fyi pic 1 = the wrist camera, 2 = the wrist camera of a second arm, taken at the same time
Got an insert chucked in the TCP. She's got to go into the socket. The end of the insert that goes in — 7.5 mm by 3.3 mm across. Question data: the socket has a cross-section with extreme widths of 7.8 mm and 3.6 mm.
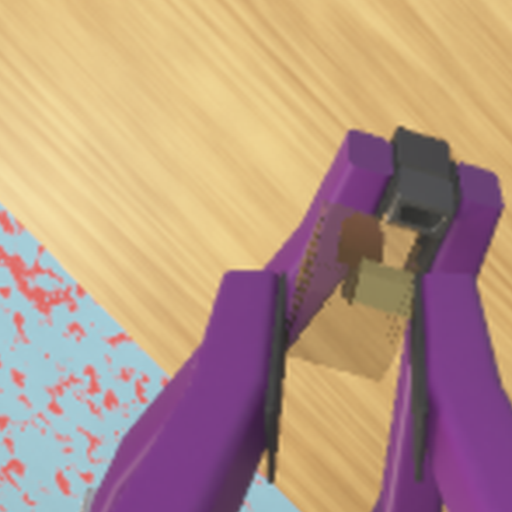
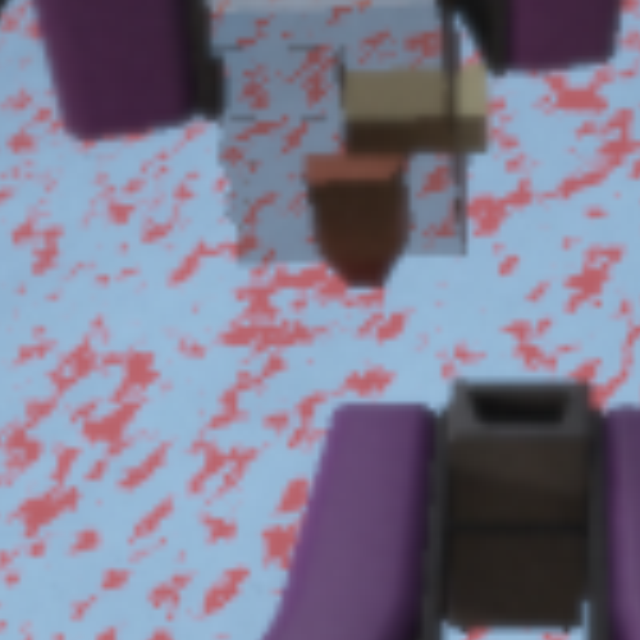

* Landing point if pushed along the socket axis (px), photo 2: [371, 374]

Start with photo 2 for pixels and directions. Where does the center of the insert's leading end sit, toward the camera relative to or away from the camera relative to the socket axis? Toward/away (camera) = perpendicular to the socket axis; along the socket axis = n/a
Away

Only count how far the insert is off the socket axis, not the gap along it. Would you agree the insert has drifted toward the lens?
No
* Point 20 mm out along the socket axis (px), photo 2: [524, 206]
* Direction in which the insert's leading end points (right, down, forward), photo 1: [-0.01, -0.53, 0.85]
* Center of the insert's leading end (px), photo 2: [367, 283]

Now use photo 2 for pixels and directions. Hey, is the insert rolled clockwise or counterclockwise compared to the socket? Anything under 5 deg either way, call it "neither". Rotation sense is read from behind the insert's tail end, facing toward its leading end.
neither
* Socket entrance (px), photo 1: [420, 218]

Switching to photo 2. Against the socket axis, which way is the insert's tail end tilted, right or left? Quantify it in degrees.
Left, 4 deg

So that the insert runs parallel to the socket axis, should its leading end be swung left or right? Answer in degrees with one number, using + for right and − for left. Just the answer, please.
-4
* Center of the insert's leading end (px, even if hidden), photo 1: [363, 218]
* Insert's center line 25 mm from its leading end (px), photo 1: [349, 318]
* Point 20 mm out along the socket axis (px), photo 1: [423, 293]
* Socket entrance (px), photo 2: [520, 406]
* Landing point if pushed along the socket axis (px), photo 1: [364, 185]
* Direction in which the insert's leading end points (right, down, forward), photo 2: [-0.02, 0.79, 0.61]
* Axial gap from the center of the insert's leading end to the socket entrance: 9.5 mm

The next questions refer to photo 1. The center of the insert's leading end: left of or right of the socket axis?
Left

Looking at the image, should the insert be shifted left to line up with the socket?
No

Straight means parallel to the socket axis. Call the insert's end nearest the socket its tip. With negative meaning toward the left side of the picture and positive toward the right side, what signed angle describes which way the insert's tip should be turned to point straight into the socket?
-4°

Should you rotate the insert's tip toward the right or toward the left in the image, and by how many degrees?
Toward the left, 4°
